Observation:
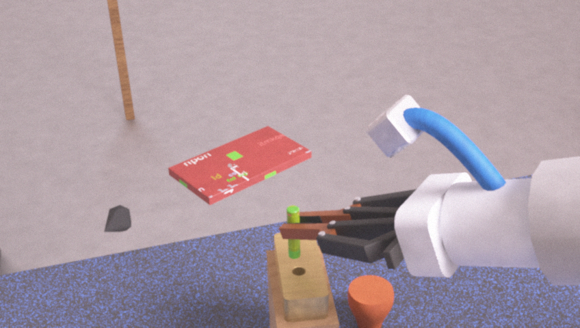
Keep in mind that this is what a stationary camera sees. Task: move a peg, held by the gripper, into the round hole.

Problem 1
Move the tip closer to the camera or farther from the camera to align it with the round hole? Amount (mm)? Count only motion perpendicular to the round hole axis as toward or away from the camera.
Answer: Closer, 4.4 mm
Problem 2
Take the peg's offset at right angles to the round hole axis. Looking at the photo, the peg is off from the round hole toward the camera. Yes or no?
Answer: No
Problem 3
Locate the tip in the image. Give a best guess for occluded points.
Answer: (294, 255)
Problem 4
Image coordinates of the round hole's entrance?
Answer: (298, 270)
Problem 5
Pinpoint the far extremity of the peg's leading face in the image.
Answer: (294, 252)
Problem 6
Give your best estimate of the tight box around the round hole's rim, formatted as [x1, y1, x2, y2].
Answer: [292, 266, 305, 275]
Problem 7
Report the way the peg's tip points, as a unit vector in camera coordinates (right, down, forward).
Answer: [0.03, 0.84, 0.54]
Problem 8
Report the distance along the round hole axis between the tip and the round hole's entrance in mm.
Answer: 12.1 mm
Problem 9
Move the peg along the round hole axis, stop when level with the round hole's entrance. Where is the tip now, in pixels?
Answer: (294, 267)
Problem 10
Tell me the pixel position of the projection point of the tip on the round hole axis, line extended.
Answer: (298, 259)
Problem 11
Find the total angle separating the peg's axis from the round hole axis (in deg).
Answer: 1 degree
